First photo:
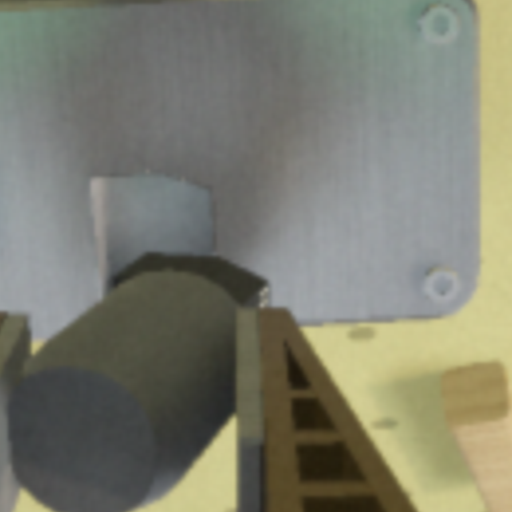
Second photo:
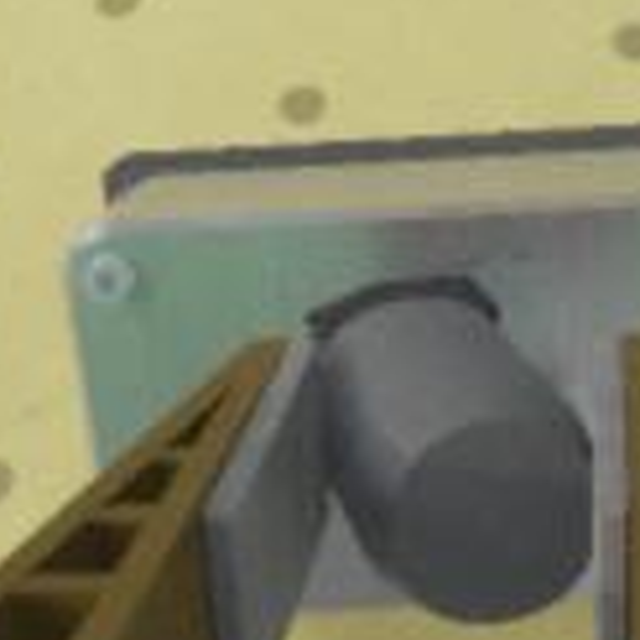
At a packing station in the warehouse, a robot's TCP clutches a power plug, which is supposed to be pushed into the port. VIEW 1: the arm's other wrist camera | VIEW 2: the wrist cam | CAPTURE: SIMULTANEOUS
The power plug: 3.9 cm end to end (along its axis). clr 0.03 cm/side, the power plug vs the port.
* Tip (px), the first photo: (209, 319)
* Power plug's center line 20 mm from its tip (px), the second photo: (439, 436)
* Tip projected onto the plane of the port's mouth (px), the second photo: (414, 296)
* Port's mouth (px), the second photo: (490, 338)
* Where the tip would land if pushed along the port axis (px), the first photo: (212, 268)
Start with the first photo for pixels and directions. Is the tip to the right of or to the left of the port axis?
Right
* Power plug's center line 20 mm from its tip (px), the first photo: (150, 376)
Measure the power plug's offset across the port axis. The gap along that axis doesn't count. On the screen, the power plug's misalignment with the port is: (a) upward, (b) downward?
(b) downward
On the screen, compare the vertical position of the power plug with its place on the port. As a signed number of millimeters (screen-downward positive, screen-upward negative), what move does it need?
-4 mm
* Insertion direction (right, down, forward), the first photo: [0.00, -0.35, 0.94]
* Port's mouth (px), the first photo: (154, 236)
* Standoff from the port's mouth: 23 mm
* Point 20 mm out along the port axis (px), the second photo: (479, 403)
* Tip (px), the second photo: (390, 365)
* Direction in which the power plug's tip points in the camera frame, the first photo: [0.29, -0.35, 0.89]
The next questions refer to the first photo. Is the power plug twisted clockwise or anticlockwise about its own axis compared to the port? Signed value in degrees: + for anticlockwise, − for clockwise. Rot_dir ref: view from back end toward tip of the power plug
-2.3
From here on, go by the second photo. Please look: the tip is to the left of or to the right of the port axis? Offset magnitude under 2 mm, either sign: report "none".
Left
